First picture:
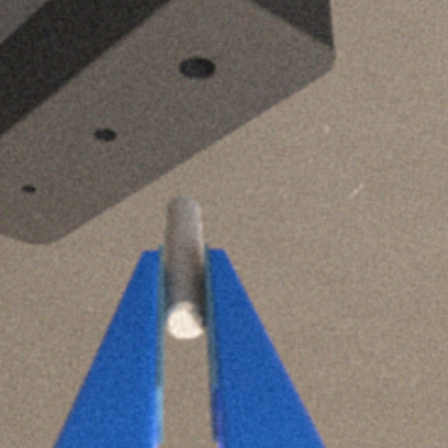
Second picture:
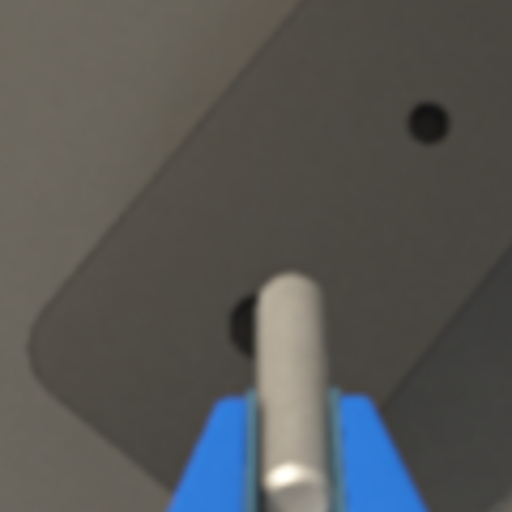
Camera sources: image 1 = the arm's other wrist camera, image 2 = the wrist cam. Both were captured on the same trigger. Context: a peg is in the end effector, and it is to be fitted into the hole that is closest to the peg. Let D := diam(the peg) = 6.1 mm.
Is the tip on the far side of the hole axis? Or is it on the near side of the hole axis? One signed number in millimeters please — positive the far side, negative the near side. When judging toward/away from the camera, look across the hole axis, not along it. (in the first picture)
-0.1

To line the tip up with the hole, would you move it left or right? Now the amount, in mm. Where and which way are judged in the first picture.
2.6 mm right

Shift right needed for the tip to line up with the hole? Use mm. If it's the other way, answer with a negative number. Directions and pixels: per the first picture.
2.6

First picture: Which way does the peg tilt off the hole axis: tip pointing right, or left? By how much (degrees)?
1° left

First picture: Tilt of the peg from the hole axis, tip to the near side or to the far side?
far side

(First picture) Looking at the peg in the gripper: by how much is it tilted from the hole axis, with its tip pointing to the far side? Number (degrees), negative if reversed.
33

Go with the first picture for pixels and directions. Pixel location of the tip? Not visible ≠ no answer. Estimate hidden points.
(182, 209)

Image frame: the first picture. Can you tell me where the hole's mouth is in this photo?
(197, 69)

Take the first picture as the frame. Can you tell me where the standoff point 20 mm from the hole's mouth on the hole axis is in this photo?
(197, 160)

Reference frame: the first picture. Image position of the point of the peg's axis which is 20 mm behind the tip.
(183, 270)

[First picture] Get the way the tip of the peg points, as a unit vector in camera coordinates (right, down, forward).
[-0.01, -0.44, 0.90]

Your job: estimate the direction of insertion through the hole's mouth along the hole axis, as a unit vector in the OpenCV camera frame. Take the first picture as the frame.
[0.00, -0.86, 0.51]

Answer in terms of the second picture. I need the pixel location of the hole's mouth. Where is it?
(262, 326)

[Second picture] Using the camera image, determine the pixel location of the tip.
(291, 301)

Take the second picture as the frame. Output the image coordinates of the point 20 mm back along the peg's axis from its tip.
(294, 411)

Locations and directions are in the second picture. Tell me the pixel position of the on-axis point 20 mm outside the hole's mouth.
(263, 310)

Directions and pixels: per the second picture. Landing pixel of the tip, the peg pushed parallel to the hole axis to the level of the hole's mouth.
(286, 326)

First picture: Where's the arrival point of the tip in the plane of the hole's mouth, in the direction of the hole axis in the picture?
(183, 69)

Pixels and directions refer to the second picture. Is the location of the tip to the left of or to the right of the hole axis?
right
